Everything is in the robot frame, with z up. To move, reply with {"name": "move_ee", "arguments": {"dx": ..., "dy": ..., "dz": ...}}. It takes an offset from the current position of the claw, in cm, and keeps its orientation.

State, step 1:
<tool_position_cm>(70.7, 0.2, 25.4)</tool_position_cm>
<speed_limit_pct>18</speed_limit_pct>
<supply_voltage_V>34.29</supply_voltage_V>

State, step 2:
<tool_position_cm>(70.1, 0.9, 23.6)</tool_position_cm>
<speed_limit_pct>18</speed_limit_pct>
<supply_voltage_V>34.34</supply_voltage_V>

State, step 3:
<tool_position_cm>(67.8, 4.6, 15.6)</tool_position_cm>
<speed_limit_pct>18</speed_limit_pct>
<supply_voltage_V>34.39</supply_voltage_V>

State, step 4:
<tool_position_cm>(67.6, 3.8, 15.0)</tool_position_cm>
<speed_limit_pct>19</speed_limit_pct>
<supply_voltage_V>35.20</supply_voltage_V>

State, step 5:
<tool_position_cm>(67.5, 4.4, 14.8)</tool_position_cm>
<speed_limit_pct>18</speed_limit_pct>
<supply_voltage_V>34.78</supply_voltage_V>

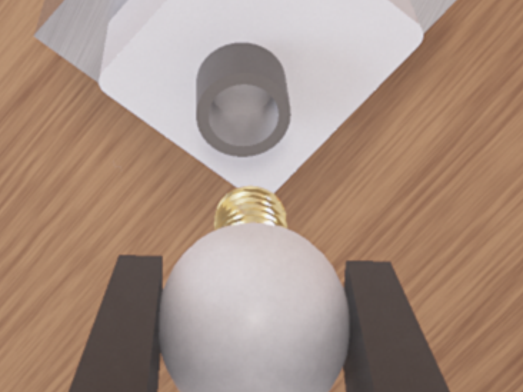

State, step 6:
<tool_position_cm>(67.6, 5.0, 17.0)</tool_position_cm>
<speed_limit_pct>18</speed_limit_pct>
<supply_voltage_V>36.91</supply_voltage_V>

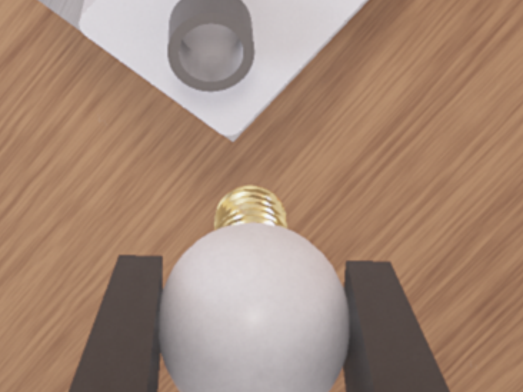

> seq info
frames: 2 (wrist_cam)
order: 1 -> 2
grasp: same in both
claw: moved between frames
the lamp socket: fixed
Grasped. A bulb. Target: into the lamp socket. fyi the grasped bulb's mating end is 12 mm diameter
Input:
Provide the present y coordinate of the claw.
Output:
5.0 cm
